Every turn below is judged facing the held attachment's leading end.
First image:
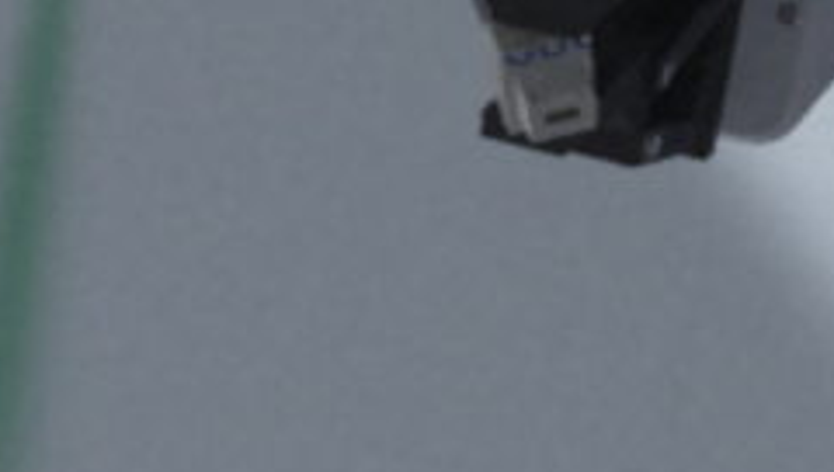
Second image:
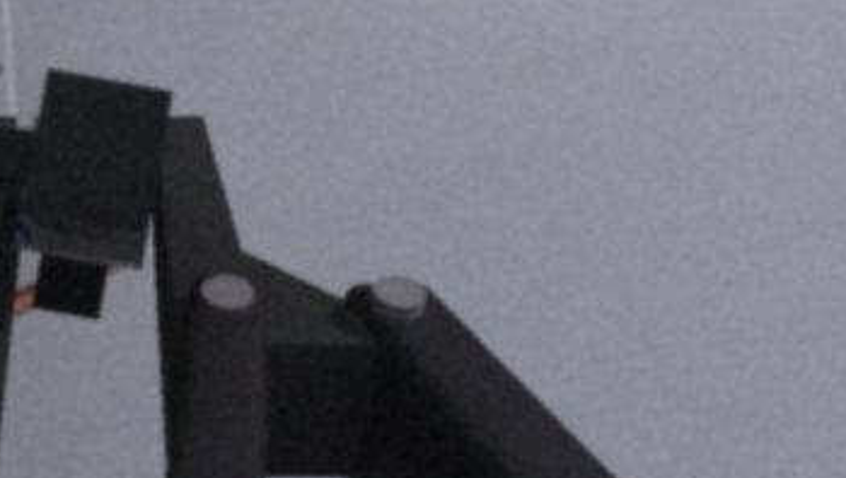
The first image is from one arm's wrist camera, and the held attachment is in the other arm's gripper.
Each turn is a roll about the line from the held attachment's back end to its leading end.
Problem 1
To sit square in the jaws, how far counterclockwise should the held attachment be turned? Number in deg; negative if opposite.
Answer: -10
